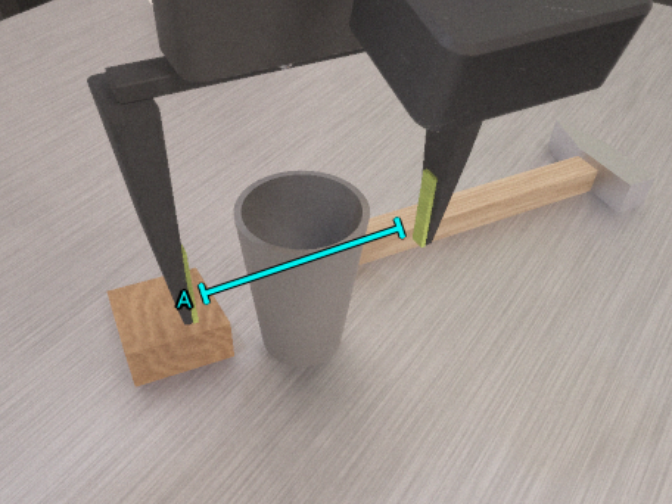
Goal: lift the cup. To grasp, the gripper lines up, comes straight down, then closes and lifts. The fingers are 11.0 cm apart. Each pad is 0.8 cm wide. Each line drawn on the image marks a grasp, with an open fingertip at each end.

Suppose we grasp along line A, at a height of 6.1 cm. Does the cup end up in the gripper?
Yes.
